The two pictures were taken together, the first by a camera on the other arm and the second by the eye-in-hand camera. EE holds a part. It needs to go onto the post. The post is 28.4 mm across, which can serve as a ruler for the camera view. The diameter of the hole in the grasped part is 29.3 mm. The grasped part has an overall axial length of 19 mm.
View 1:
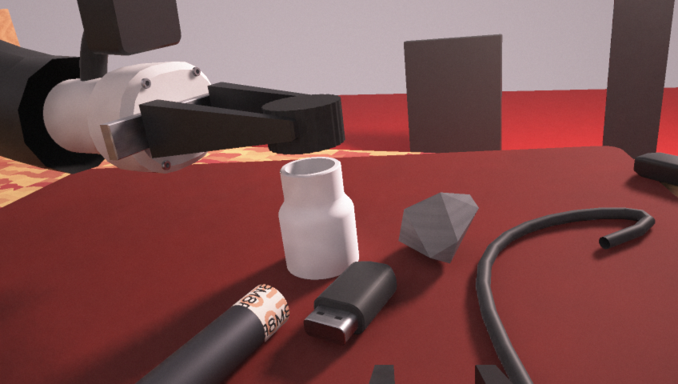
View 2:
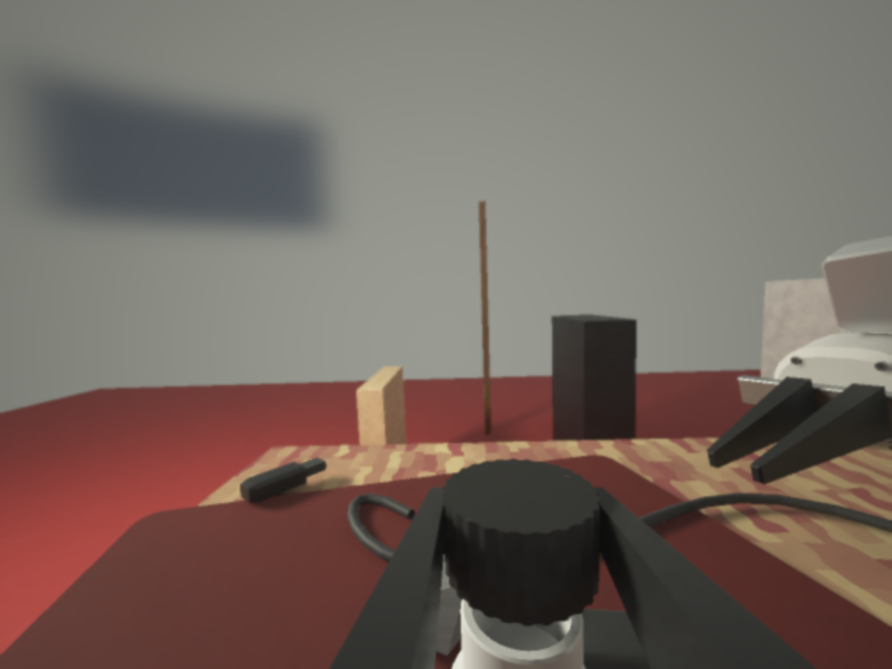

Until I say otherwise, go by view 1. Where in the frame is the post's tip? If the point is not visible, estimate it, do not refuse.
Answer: (310, 165)

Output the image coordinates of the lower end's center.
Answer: (306, 143)

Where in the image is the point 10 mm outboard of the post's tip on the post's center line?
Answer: (307, 145)

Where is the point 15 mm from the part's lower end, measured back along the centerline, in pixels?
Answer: (302, 110)

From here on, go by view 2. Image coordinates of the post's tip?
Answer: (520, 608)

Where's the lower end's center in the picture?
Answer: (519, 565)

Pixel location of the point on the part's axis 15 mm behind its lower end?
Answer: (518, 504)

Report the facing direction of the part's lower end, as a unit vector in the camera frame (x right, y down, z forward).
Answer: [0.04, 0.99, 0.11]

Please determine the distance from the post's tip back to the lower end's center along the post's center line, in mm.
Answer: 11.0 mm

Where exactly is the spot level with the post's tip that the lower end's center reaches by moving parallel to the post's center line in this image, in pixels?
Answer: (520, 608)

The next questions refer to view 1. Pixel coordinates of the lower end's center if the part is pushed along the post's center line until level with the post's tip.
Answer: (310, 165)

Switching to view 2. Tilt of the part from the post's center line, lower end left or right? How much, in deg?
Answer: 0°
